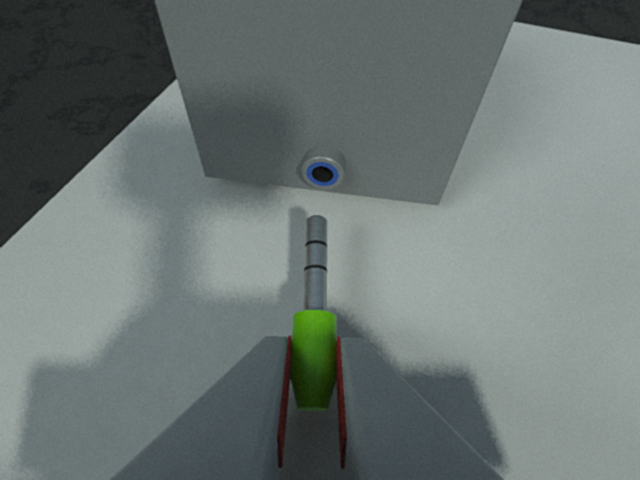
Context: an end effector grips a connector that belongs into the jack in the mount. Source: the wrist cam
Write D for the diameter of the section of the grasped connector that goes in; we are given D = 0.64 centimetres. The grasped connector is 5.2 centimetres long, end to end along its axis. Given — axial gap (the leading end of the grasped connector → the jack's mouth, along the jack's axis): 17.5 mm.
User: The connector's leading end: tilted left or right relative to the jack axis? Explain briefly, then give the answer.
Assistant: Leading end at (316, 218)
50 mm back along its center line: (312, 399)
If it were straight, that would be at (283, 391)
The difference has a component of 31.0 px right
At about 4.39 px/mm, that's 31.0 / 4.39 = 7.1 mm
Its back end leans asin(7.1 / 50) = 8° that way, so its leading end points left
=> Left
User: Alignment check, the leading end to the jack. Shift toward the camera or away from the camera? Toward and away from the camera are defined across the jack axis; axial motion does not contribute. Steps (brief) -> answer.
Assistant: Leading end at (316, 218), jack at (322, 174)
Gap along the axis ≈ 17.5 mm
Pushed straight in, it lands at (324, 177)
Its miss has a component of 2.2 px away from the camera
Scale that way ≈ 2.24 px/mm
Offset = 2.2 / 2.24 = 1.0 mm
=> Toward
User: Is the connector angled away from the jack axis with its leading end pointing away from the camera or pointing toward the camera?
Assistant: Toward
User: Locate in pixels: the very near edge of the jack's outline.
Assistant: (324, 166)
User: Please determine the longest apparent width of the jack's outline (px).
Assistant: 22 px
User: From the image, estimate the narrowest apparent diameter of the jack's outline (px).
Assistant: 16 px
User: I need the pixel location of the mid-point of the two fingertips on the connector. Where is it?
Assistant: (313, 349)
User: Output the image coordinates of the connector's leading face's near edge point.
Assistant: (317, 214)
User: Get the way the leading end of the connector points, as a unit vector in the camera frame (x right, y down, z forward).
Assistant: [0.02, -0.87, 0.49]
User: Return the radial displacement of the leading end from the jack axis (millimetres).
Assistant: 1.3 mm
